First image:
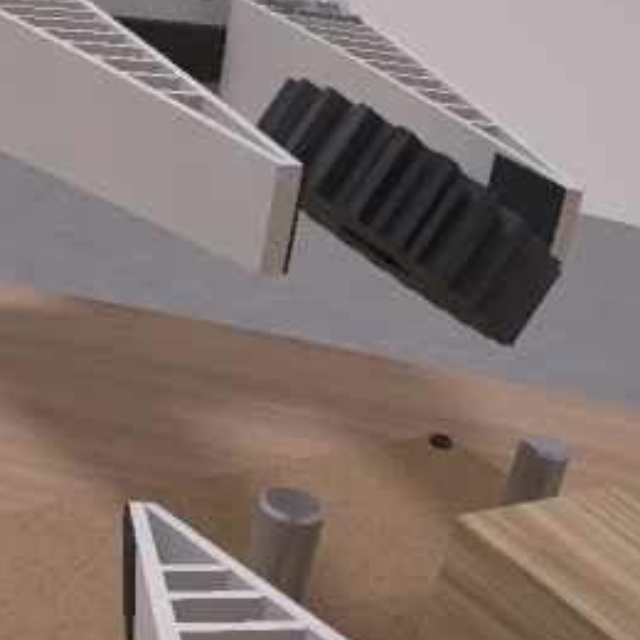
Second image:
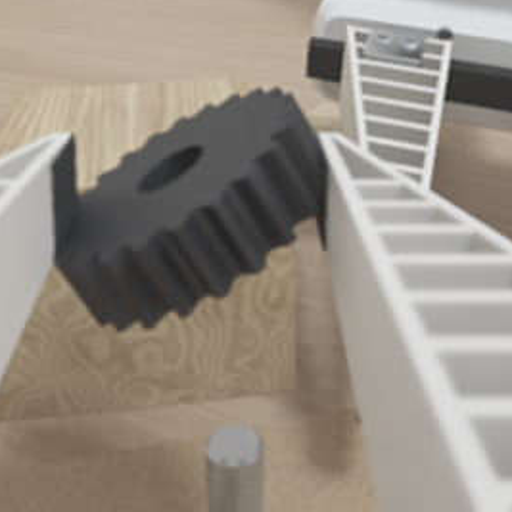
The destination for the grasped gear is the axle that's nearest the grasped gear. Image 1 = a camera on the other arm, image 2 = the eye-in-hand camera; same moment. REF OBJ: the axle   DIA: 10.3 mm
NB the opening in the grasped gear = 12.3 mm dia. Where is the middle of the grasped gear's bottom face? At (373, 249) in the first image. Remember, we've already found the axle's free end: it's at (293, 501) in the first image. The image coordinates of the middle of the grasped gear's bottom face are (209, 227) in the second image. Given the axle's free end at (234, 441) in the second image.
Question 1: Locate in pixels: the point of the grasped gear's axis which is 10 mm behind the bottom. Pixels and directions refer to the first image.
(414, 190)
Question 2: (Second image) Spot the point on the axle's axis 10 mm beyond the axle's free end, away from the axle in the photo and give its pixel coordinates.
(233, 391)
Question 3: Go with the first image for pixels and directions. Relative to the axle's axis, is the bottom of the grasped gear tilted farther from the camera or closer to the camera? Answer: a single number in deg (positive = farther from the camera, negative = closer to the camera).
-18
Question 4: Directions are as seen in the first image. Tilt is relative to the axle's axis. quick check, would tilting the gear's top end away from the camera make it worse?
yes
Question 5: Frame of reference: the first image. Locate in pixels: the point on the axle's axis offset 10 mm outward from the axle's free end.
(307, 441)
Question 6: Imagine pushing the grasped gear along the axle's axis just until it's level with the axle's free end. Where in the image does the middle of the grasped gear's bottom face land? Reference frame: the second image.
(216, 435)
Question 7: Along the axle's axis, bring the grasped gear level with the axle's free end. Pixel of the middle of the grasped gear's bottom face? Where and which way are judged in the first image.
(316, 505)
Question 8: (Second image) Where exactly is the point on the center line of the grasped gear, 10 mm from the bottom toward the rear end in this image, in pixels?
(177, 179)
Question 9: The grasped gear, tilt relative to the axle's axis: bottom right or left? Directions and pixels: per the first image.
left
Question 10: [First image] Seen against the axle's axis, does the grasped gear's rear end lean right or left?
right
